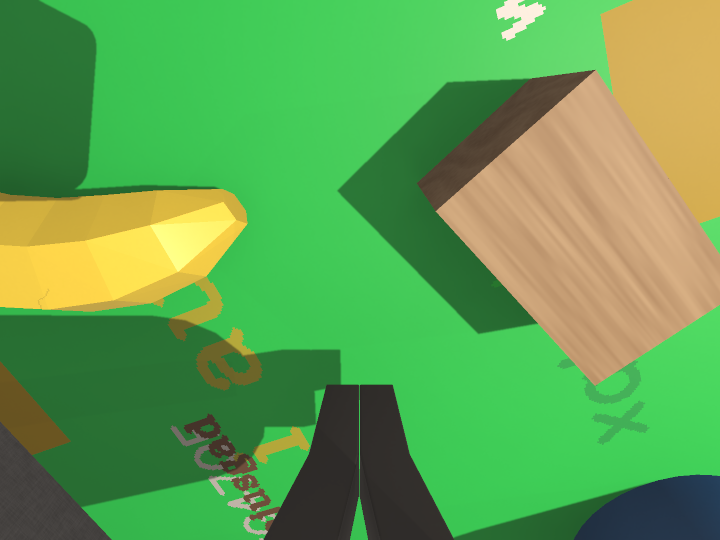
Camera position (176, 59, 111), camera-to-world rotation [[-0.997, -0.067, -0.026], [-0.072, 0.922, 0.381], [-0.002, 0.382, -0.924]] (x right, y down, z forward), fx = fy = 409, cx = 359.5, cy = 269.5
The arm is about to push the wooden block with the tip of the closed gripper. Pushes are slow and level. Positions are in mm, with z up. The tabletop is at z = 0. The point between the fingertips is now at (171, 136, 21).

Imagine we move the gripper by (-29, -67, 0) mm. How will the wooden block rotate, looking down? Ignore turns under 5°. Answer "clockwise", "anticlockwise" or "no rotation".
clockwise

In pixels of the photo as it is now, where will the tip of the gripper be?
(516, 162)

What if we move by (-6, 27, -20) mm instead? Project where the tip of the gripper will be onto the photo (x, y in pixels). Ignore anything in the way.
(372, 429)
